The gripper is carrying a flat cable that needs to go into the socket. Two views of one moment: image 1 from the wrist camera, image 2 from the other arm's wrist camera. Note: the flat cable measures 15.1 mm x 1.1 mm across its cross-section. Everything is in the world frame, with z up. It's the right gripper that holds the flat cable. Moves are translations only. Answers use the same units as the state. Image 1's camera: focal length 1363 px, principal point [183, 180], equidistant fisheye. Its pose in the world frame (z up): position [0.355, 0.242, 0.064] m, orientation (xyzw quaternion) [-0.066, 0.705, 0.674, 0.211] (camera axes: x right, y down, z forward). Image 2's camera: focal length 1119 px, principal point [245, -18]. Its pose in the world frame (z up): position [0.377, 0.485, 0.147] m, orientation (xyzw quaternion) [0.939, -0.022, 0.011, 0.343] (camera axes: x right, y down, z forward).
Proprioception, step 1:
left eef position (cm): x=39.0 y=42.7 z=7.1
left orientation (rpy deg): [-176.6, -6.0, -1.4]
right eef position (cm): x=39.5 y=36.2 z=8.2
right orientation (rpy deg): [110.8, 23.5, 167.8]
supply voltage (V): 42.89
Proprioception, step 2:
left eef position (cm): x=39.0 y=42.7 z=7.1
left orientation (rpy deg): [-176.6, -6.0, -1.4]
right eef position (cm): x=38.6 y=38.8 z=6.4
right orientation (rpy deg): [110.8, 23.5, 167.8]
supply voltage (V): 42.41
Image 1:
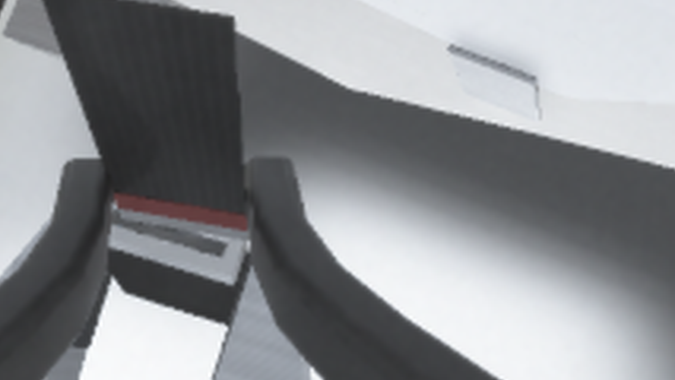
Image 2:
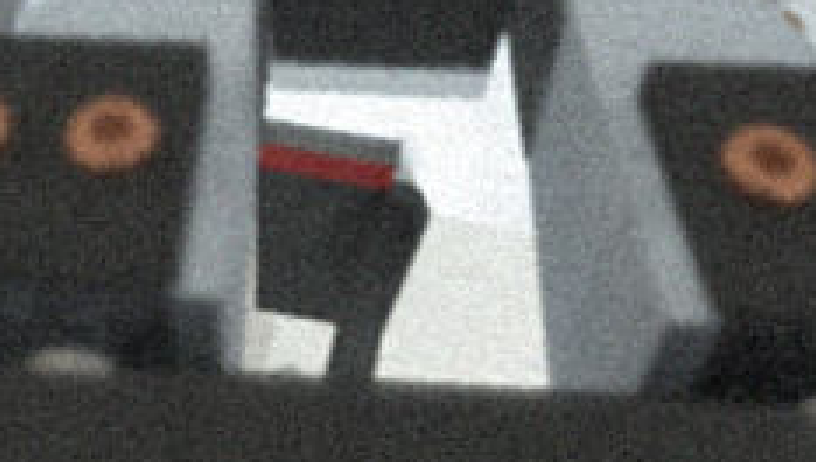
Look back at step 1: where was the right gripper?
x=39.5 y=36.2 z=8.2
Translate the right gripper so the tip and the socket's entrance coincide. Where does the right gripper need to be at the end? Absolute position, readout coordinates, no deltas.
x=39.0 y=39.9 z=6.6
